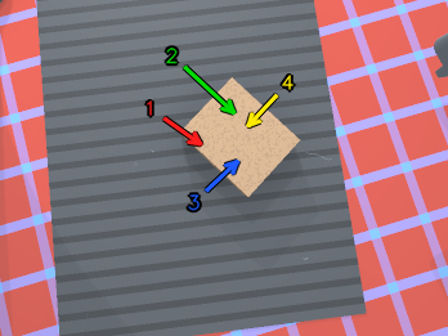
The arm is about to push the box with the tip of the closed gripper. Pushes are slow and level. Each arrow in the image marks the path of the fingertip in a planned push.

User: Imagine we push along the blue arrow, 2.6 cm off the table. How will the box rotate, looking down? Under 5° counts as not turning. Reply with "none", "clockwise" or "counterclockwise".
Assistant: counterclockwise
